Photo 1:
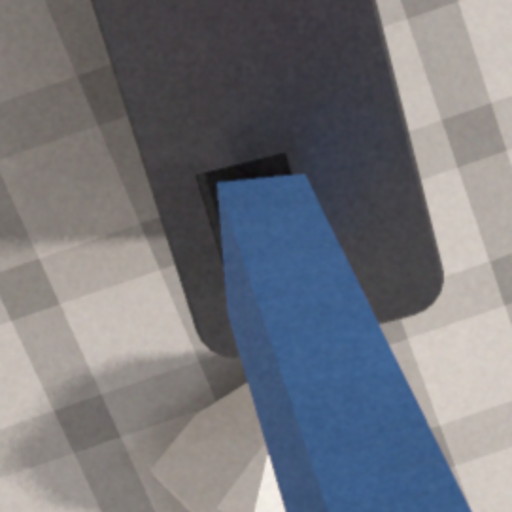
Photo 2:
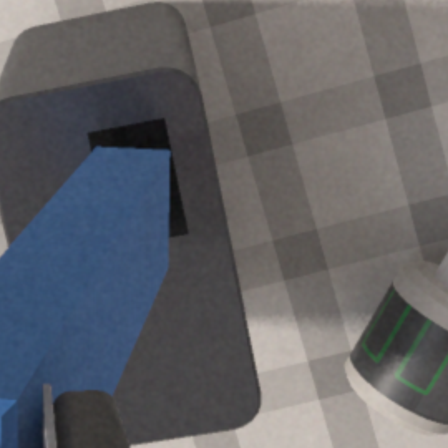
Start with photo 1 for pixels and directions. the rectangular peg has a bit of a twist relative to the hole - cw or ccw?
cw
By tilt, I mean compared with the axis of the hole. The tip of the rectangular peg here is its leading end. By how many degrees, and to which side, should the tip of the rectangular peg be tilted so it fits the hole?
10° to the right
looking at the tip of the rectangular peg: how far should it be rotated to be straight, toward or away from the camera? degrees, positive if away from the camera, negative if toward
+3°
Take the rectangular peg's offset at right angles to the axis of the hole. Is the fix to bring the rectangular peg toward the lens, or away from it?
Away from the lens, 1.3 mm.
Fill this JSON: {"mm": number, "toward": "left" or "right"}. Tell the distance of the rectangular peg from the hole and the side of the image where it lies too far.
{"mm": 0.7, "toward": "right"}
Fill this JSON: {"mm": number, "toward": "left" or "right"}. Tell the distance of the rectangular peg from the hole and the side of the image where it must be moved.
{"mm": 0.7, "toward": "left"}
